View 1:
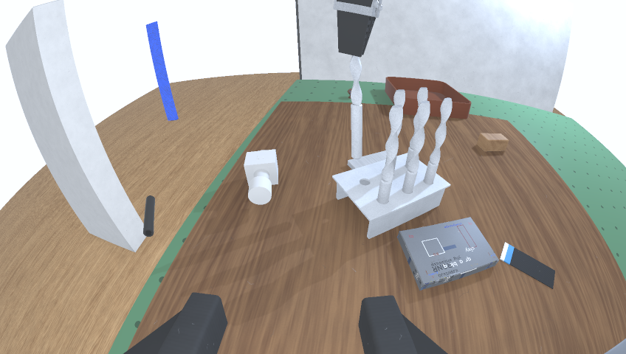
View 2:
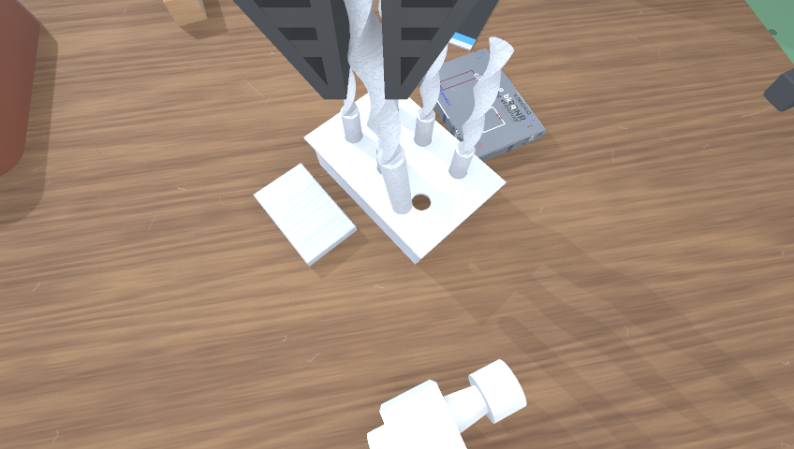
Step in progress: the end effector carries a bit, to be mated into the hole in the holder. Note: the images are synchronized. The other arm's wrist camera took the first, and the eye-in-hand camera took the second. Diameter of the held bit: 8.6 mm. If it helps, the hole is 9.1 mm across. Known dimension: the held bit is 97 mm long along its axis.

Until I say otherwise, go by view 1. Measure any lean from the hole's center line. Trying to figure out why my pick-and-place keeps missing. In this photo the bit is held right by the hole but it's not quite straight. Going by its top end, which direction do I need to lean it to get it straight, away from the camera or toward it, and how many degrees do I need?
Toward the camera, 7°
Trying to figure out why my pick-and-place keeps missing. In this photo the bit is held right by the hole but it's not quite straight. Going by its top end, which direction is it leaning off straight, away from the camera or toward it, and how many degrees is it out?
Away from the camera, 7°
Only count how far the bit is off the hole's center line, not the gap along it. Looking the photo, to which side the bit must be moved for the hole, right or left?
Right
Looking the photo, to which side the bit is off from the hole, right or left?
Left
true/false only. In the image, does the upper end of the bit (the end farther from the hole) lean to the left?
true
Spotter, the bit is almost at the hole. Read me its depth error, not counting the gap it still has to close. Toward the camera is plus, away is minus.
-10 mm
